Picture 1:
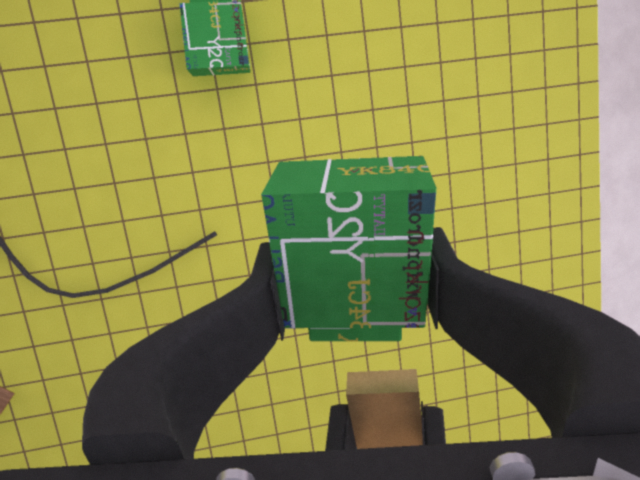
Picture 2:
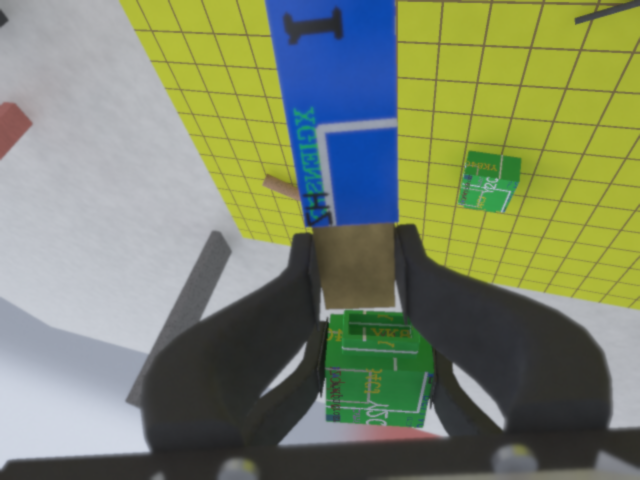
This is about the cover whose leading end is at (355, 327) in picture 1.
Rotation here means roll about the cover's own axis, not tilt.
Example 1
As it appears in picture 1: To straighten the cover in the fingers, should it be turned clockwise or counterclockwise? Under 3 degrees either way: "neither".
Counterclockwise
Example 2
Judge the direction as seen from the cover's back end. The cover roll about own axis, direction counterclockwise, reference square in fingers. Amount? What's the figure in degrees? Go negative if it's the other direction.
-4
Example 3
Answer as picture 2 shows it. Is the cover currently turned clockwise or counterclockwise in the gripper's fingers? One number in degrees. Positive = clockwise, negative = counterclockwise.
-4
